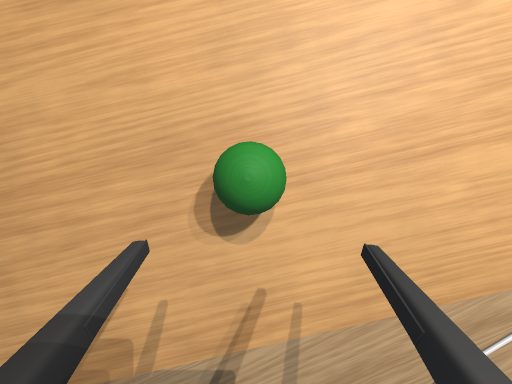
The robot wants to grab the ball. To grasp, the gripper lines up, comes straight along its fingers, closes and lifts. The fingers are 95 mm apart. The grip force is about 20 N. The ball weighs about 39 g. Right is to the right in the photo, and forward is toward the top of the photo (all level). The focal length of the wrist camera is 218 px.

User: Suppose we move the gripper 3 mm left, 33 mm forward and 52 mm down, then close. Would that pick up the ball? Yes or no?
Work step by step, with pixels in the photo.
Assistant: Open fingertips: (180, 176) and (321, 179)
Their height above the table: 27 mm
Way in: clear.
The fingers overlap it by 23 mm from their tips.
Width at the pads: 49 mm
Once gripped, the pads press on it about 10° from head-on.
Weight: about 39 g
Center of mass: (249, 178)
The pads can hold that.
Answer: Yes
